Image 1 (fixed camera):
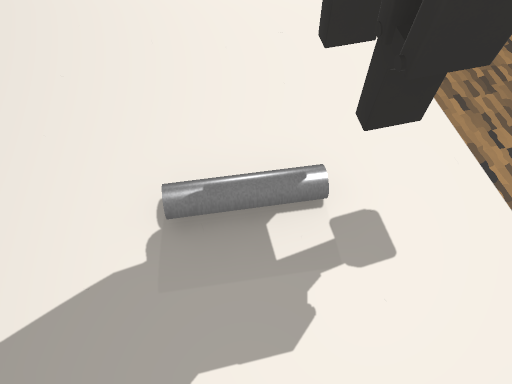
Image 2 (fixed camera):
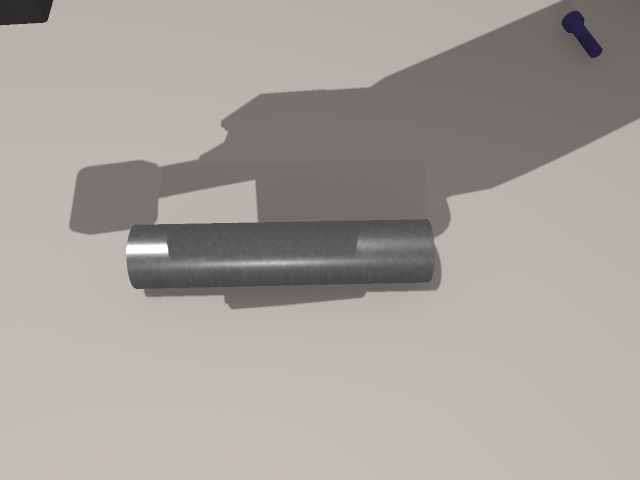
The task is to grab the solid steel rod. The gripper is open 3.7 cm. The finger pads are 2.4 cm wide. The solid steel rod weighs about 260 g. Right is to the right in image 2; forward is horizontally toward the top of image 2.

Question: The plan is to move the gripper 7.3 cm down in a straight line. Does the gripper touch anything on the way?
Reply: No.
